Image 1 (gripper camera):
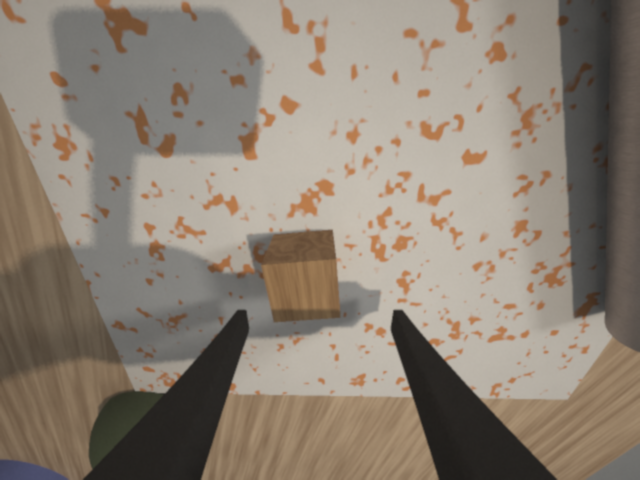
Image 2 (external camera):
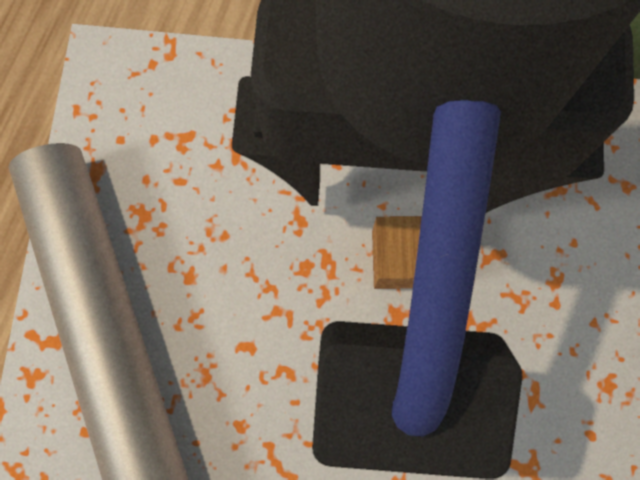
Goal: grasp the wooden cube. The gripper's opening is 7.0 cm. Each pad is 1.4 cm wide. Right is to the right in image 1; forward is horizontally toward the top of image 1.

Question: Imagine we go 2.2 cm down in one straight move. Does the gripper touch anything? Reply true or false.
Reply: true
